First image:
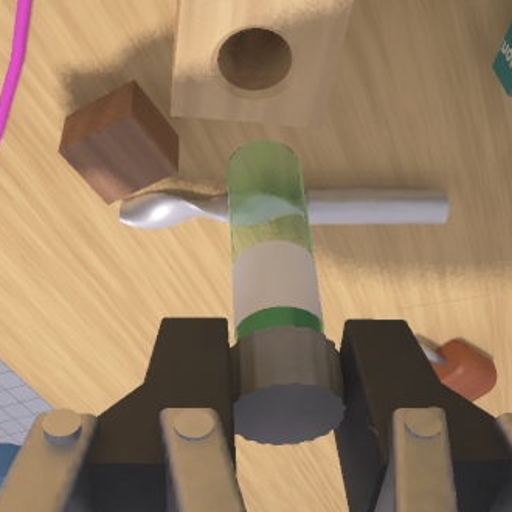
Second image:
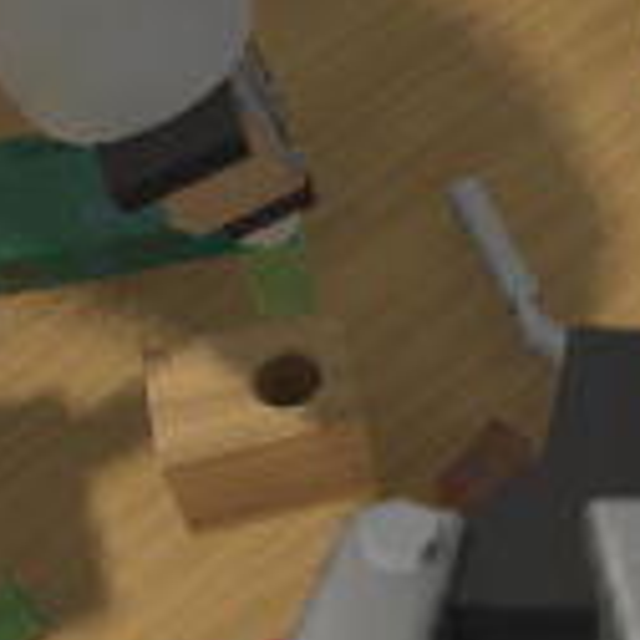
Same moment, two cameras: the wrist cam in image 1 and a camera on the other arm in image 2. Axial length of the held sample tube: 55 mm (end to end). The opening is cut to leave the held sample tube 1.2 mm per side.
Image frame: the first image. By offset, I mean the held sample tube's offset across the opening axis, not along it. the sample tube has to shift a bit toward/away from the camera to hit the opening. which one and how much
toward, 5 mm
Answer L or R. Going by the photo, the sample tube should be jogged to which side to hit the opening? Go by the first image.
R
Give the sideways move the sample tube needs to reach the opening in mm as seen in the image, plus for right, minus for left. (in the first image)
+1 mm
